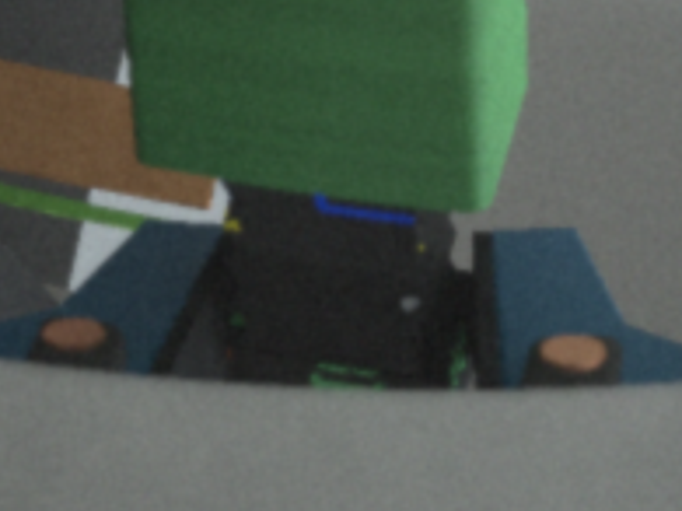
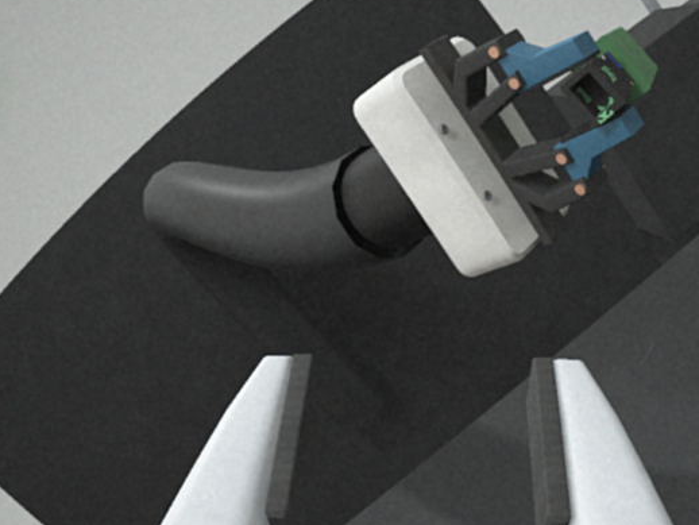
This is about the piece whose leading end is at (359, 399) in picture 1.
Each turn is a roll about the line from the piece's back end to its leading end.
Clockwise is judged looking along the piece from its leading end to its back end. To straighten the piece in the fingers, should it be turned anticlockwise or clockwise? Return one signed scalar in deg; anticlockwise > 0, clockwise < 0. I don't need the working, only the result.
-11
